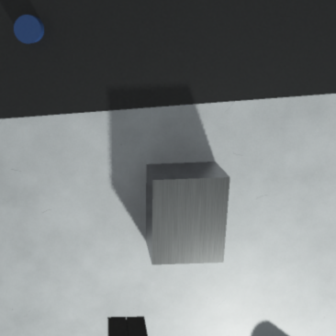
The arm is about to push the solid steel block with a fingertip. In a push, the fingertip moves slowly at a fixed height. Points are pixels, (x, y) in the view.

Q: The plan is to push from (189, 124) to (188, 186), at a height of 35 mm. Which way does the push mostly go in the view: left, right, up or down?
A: down

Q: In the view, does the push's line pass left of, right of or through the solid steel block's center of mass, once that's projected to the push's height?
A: Through it

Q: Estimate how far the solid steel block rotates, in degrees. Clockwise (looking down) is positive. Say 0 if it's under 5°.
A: 0
